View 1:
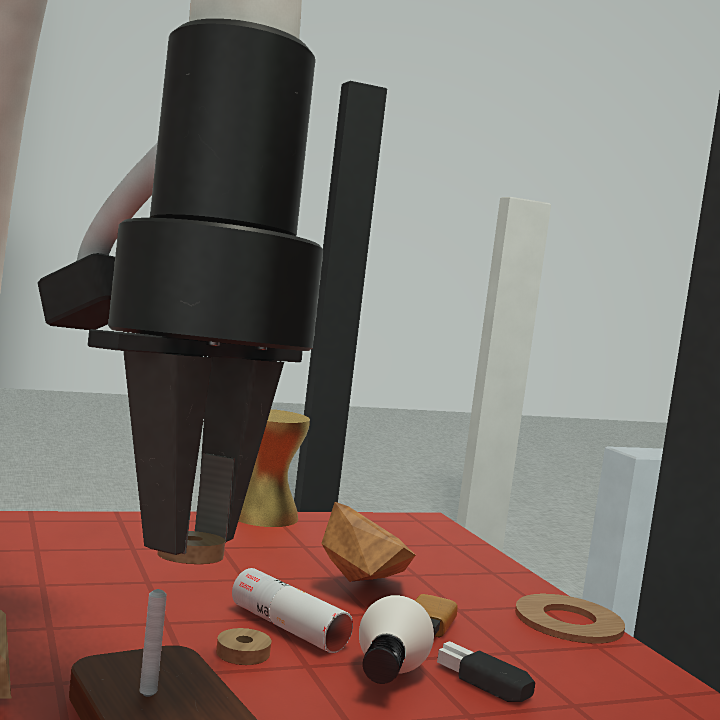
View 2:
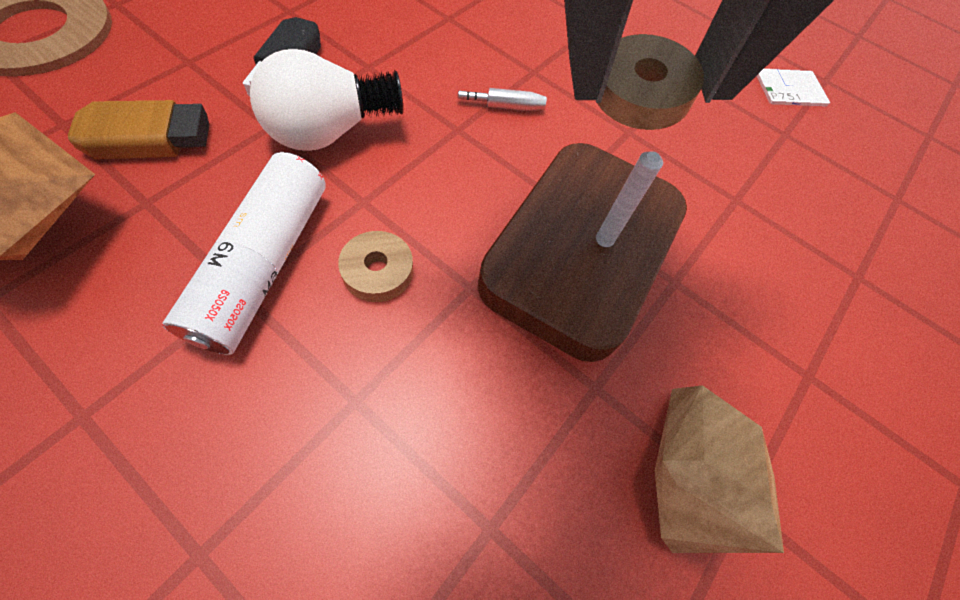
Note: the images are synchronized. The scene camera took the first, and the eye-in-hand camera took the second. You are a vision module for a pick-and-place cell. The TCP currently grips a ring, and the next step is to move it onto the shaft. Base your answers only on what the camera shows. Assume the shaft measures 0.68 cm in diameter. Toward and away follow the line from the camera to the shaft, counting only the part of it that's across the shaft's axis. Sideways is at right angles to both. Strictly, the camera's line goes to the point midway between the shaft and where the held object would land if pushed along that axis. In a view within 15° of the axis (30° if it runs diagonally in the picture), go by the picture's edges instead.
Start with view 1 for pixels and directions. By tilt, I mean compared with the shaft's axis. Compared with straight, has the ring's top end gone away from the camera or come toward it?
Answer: Away
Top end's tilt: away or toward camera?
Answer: away
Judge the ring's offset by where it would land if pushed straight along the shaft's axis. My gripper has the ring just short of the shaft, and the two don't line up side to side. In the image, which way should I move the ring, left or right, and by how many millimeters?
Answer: Left, 11 mm
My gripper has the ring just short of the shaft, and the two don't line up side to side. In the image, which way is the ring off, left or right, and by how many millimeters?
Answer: Right, 11 mm
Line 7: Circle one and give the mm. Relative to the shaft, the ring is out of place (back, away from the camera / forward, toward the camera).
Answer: Back, away from the camera, 2 mm
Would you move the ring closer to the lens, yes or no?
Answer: Yes
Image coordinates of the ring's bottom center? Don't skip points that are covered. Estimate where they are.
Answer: (190, 556)
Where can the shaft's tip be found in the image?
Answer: (158, 591)
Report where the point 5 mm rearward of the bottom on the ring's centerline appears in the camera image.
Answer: (191, 543)
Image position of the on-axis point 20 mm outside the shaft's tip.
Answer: (163, 541)
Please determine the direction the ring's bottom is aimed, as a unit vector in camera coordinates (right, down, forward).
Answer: [-0.11, 0.99, 0.01]
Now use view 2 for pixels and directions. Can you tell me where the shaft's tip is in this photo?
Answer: (653, 156)
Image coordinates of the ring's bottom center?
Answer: (641, 92)
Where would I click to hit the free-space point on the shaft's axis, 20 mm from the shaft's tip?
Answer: (688, 96)
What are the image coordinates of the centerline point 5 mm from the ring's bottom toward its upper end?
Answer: (648, 76)
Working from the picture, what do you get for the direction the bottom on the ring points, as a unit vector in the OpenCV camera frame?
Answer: [-0.01, 0.40, 0.91]
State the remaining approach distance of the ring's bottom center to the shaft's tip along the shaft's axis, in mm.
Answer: 14 mm
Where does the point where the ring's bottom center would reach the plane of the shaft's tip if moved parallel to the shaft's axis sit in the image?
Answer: (621, 134)
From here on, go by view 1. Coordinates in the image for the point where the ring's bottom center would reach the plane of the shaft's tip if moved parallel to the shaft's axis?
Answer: (187, 590)
